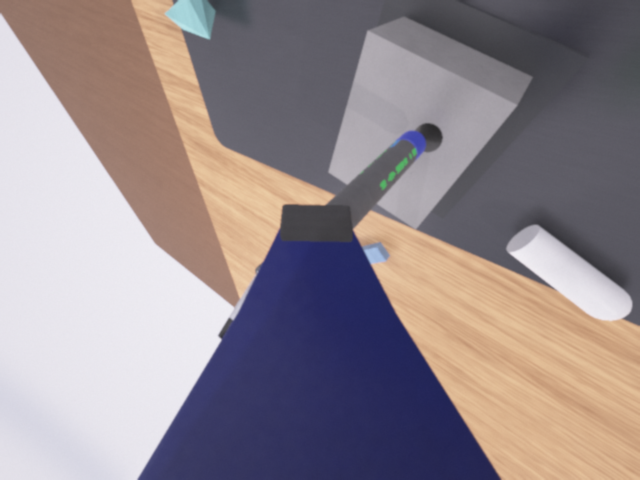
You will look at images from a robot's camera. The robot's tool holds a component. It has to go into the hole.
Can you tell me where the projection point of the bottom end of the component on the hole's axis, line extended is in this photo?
(420, 145)
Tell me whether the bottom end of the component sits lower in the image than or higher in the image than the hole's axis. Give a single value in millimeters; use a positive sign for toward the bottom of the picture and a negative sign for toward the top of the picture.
0.0
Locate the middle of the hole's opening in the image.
(427, 138)
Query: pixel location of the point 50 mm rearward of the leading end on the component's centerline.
(345, 210)
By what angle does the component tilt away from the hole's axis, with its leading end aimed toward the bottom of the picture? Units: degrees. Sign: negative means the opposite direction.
0.6
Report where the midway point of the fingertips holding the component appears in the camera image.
(314, 236)
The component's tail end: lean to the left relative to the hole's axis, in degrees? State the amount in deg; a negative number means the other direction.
0.5
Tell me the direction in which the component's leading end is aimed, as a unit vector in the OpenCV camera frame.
[0.59, -0.60, 0.54]
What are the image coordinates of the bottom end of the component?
(413, 143)
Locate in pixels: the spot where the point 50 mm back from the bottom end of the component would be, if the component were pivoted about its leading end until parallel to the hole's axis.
(346, 212)
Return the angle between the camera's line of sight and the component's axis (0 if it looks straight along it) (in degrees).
30.5 degrees
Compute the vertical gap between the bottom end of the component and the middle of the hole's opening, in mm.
7.4 mm
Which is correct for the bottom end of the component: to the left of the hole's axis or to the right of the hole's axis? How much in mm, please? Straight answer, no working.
left, 3.1 mm
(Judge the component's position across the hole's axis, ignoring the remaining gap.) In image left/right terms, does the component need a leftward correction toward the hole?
No
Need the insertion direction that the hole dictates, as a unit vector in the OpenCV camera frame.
[0.58, -0.61, 0.54]
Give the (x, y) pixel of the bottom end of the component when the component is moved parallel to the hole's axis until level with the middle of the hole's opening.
(420, 135)
